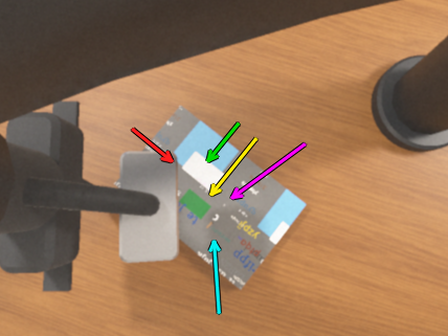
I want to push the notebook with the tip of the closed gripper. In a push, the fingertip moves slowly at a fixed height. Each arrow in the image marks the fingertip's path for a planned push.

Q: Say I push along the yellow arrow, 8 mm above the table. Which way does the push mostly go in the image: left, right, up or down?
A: down

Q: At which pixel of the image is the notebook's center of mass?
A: [210, 194]

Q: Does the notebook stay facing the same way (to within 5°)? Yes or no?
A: Yes
